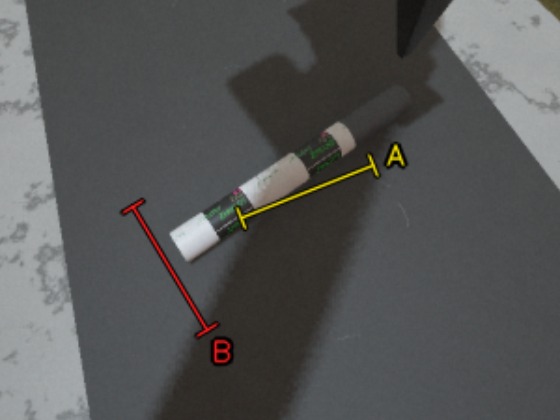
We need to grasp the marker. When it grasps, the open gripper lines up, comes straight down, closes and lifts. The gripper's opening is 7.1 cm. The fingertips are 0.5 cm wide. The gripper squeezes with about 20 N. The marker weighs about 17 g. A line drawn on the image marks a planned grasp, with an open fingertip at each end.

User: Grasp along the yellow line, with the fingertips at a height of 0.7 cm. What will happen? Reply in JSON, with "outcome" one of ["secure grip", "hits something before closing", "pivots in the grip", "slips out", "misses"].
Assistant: {"outcome": "hits something before closing"}
